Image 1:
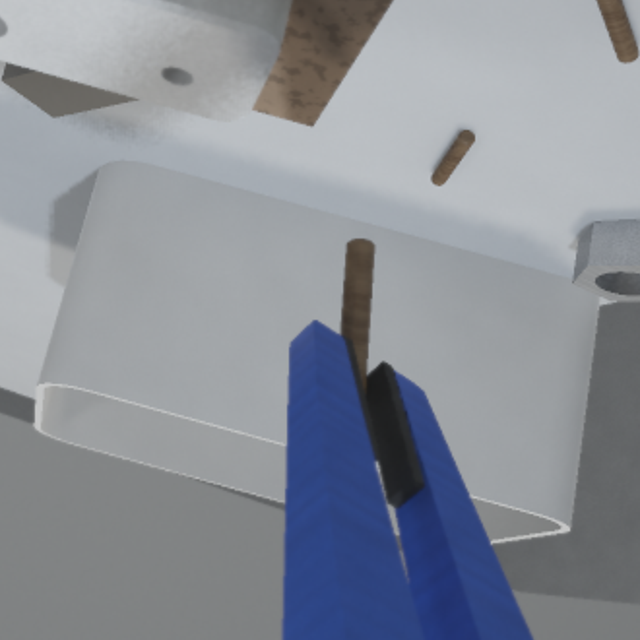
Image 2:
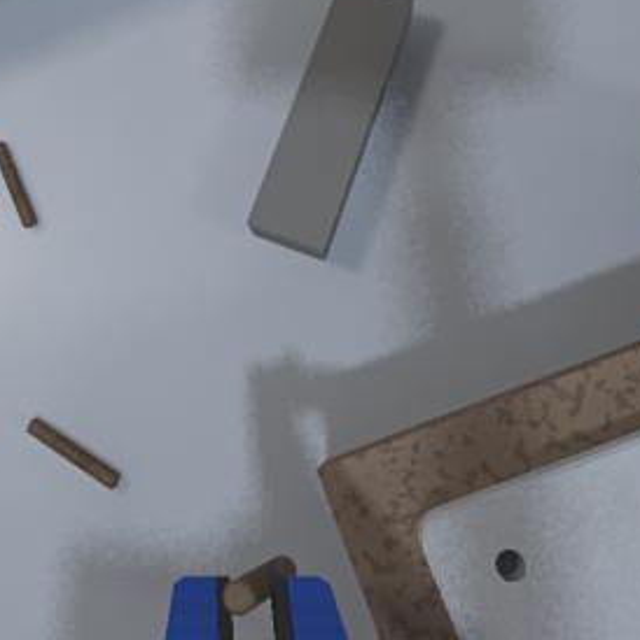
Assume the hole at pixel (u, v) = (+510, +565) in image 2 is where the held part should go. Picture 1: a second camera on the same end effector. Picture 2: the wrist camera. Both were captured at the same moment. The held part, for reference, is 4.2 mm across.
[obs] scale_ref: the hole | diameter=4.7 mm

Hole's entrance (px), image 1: (176,76)
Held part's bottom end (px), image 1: (360,241)
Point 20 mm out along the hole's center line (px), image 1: (142,203)
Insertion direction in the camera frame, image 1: [0.26, -0.92, 0.29]
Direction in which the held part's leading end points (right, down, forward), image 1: [0.12, -0.96, 0.24]
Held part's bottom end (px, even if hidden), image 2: (283,569)
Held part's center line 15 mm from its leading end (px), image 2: (259,584)
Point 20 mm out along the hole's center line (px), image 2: (533,586)
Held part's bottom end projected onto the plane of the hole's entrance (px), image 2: (289,559)
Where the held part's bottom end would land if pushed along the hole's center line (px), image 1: (375,172)

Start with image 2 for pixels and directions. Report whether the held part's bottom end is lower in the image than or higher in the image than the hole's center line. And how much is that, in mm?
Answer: 0.1 mm higher

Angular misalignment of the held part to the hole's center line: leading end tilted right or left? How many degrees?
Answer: 9° right

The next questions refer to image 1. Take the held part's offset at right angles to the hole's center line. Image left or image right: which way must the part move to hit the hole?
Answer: Image left

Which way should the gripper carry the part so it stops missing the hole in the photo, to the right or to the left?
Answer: It should carry it to the left.
